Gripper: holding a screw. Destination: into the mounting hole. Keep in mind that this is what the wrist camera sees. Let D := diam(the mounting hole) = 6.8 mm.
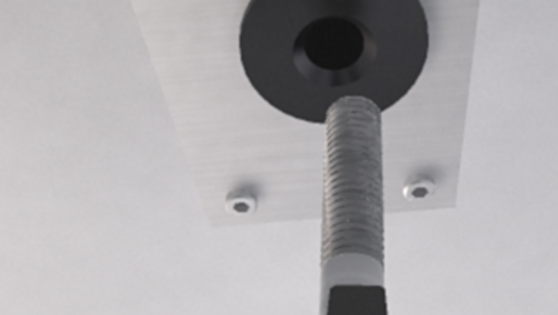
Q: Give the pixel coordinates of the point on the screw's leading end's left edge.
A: (326, 119)
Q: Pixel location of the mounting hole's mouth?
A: (334, 52)
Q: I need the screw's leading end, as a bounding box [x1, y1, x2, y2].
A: [326, 94, 381, 139]
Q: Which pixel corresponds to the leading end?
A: (353, 118)
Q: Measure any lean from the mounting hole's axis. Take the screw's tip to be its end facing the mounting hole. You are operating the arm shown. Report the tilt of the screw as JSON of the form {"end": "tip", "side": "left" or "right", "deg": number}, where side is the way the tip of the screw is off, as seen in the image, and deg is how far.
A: {"end": "tip", "side": "right", "deg": 3.9}
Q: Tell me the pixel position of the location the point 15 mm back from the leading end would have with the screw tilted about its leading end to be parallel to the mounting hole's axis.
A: (363, 232)
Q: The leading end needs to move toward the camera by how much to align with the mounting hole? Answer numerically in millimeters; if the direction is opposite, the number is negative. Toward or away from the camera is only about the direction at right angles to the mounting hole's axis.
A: 1
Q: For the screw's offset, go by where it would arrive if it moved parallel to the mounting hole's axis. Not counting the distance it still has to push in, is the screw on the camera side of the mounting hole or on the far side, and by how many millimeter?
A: On the far side, 1 mm.
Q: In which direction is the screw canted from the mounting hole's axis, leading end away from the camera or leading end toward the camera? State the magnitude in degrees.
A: away, 3.9 deg
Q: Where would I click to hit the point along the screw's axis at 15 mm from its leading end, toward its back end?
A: (352, 225)
